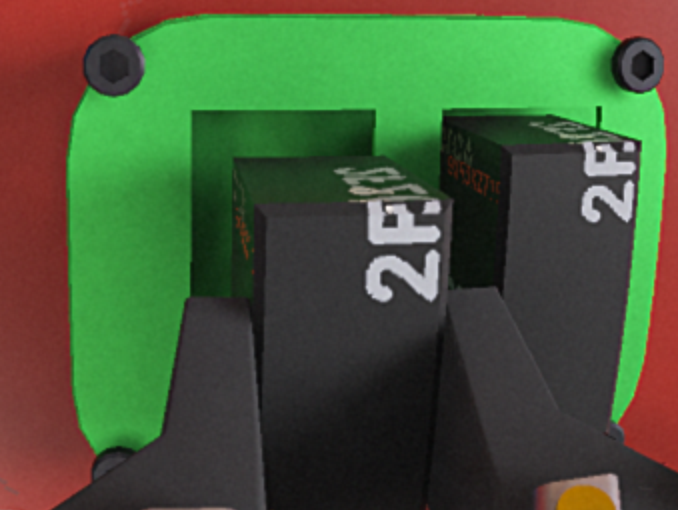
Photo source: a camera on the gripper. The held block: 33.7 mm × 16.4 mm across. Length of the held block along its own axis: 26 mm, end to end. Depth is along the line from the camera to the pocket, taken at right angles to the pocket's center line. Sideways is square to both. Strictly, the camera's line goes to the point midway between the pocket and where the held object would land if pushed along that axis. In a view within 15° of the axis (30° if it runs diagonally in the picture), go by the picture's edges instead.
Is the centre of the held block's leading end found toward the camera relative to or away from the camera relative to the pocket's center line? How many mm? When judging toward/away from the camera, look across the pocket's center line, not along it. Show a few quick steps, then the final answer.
Leading end at (304, 305), pocket at (281, 275)
Gap along the axis ≈ 3.7 mm
Pushed straight in, it lands at (299, 294)
Its miss has a component of 25.2 px away from the camera
Scale that way ≈ 8.19 px/mm
Offset = 25.2 / 8.19 = 3.1 mm
=> away, 3.1 mm
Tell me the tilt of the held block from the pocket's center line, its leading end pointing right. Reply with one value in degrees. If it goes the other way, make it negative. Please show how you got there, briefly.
Leading end at (304, 305)
20 mm back along its center line: (336, 373)
If it were straight, that would be at (336, 376)
The difference has a component of 1.3 px right
At about 11.21 px/mm, that's 1.3 / 11.21 = 0.1 mm
Its back end leans asin(0.1 / 20) = 0° that way
=> 0
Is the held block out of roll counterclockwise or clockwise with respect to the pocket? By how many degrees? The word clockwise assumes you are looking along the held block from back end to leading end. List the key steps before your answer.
Across its leading end, its midline runs from (238, 306) to (368, 303)
Matched to the pocket, that would run from (238, 306) to (368, 303)
So it's rolled about 0°
=> 0°
